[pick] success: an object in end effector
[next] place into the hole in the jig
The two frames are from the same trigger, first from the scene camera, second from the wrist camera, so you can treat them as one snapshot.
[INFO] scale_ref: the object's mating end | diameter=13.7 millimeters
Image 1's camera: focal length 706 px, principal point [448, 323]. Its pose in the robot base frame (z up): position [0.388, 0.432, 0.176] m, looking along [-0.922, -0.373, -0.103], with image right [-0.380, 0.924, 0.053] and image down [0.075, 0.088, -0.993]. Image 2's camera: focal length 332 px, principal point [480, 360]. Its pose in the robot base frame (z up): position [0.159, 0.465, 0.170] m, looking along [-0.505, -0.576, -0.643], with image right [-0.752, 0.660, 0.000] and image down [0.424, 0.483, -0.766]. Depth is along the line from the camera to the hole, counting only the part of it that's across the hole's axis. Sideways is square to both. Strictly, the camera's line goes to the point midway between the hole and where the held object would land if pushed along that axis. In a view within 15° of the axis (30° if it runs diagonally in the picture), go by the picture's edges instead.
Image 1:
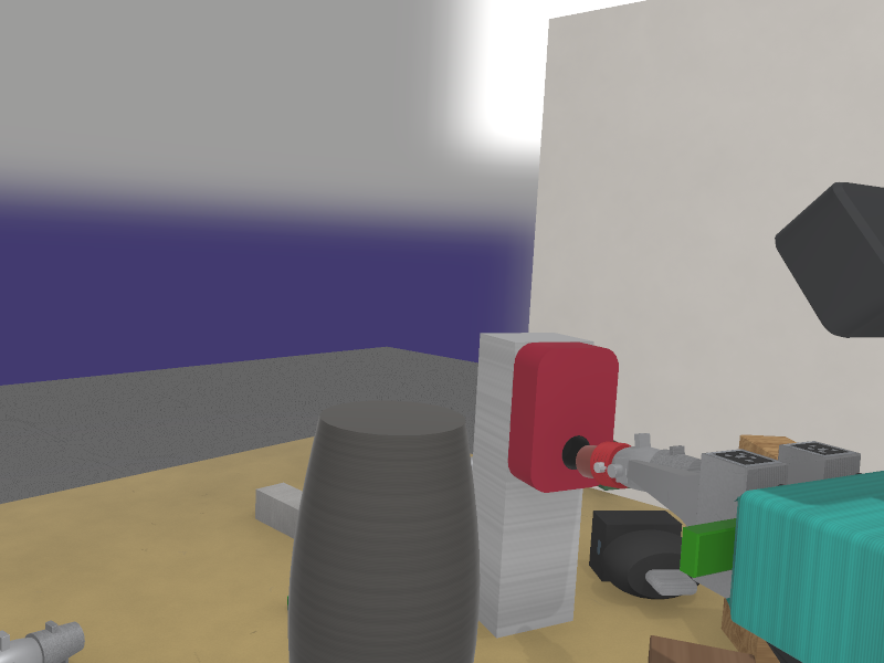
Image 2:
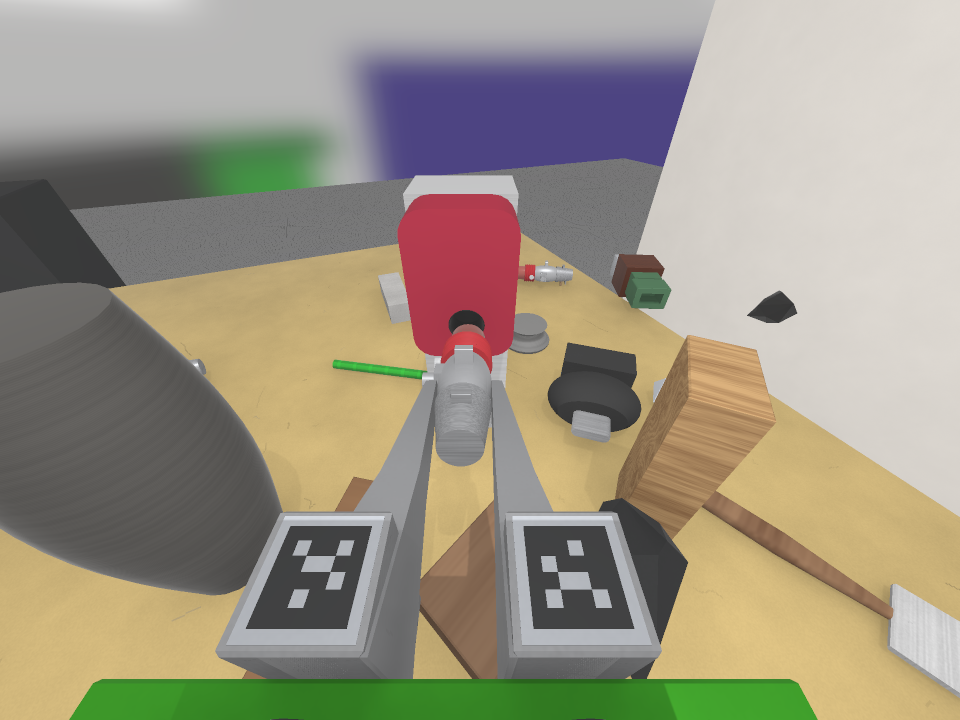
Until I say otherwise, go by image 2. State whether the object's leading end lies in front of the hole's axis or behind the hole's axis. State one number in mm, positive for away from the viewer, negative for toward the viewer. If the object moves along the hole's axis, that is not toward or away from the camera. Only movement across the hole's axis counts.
+2
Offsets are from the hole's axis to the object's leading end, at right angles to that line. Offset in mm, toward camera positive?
-2 mm
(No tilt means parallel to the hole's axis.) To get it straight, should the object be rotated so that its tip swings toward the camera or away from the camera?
Toward the camera
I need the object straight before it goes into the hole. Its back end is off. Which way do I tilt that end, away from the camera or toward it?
Away from the camera.
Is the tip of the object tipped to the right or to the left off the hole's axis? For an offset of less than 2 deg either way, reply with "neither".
neither
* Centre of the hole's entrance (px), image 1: [576, 452]
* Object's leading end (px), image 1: [588, 461]
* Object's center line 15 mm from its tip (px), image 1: [610, 464]
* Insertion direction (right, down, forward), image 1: [-0.44, -0.12, 0.89]
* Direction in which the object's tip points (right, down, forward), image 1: [-0.44, 0.09, 0.89]
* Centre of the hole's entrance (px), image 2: [466, 325]
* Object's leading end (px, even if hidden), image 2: [468, 339]
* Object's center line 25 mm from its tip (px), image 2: [466, 370]
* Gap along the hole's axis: 7 mm
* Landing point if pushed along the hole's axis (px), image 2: [468, 328]
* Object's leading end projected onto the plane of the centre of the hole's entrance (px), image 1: [577, 456]
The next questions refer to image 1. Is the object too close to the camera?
No.
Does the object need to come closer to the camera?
Yes.
